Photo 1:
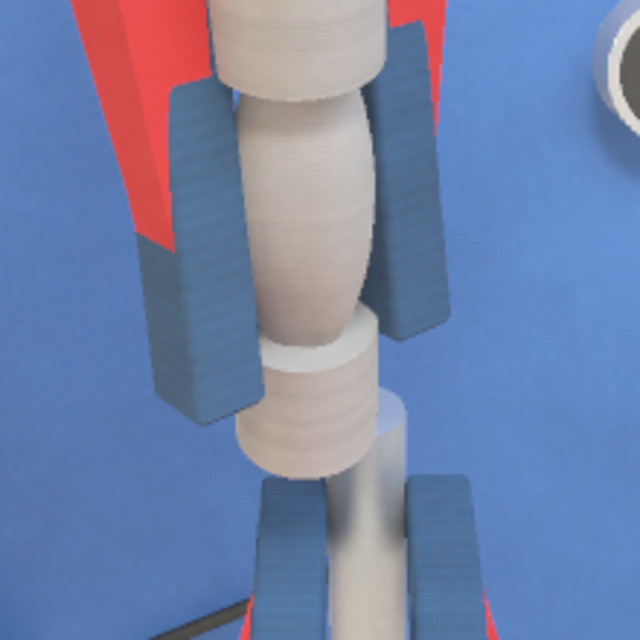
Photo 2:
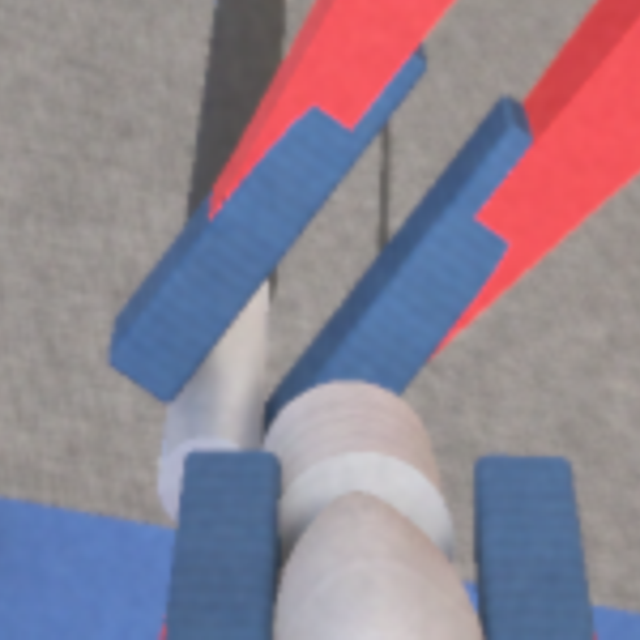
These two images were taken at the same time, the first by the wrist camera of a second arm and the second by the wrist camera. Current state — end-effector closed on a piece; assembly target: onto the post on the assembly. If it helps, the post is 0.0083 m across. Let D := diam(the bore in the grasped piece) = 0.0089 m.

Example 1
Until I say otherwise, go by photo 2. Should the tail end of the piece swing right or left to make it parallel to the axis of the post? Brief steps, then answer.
Leading end at (346, 465)
20 mm back along its center line: (370, 599)
If it were straight, that would be at (352, 626)
The difference has a component of 17.4 px right
At about 14.83 px/mm, that's 17.4 / 14.83 = 1.2 mm
Its tail end leans asin(1.2 / 20) = 3° that way, so its leading end points left
Answer: left

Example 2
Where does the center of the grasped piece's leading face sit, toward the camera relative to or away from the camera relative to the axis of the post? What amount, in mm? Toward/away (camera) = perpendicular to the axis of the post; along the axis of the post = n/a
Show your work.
Photo 2: leading end at (346, 465), post at (209, 485)
Photo 1: leading end at (306, 426), post at (365, 410)
Let g be the gap along the axis, d the offset away from photo 2's camera, and s the offset to the right in photo 2
s ≈ 10.8 mm
In photo 2 it looks -2.3 mm out along the axis: 0.51 g + 0.86 d - 0.05 s = -2.3
In photo 1 it looks -1.4 mm out along the axis: 0.8 g + 0.5 d - 0.34 s = -1.4
Solving: g = 6.5 mm, d = -5.9 mm
Answer: 5.9 mm toward

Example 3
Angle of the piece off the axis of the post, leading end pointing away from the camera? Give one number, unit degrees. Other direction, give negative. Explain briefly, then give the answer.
If it were straight, the piece would be seen about 30° from end-on
It's seen about 25° from end-on
Its tail end leans 30 - 25 = 5° toward the camera, so its leading end points away from the camera
Answer: 5

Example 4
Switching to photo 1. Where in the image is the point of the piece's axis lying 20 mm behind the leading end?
(302, 255)

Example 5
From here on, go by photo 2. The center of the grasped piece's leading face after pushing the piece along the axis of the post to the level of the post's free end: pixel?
(345, 421)

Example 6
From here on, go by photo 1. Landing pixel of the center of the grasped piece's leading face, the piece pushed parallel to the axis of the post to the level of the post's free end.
(308, 483)
